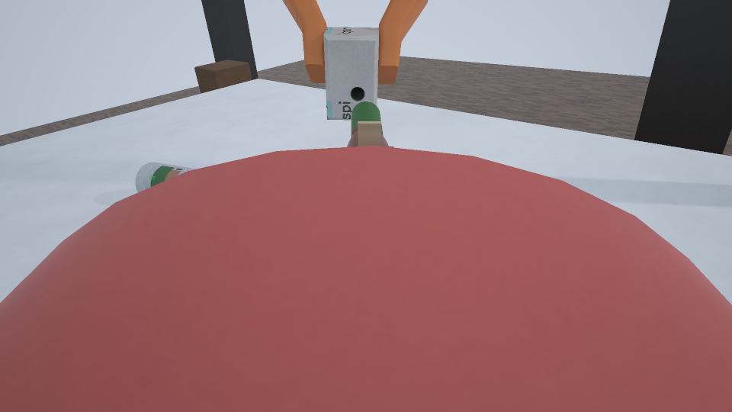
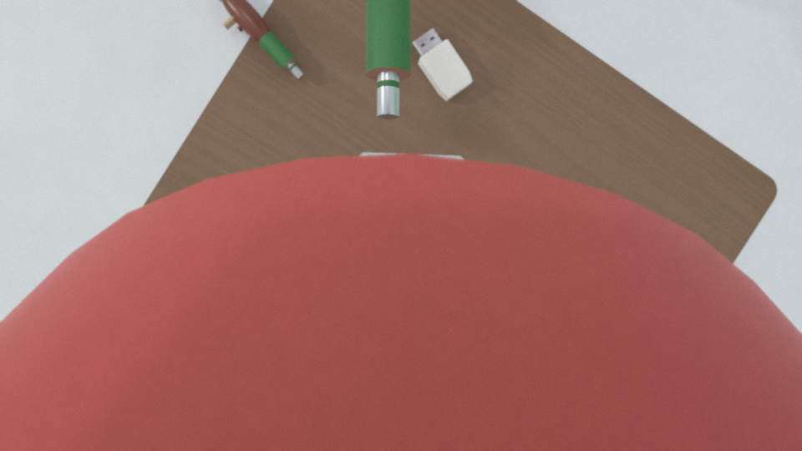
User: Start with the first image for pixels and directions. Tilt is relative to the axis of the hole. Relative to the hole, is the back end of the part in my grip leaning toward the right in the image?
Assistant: Yes

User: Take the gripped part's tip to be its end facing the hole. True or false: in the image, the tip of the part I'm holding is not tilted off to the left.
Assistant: False

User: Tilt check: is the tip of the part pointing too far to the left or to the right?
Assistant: left

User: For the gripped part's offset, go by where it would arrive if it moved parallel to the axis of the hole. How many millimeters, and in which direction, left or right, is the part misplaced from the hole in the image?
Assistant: 3.4 mm, right

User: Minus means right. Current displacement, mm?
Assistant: -3.4 mm
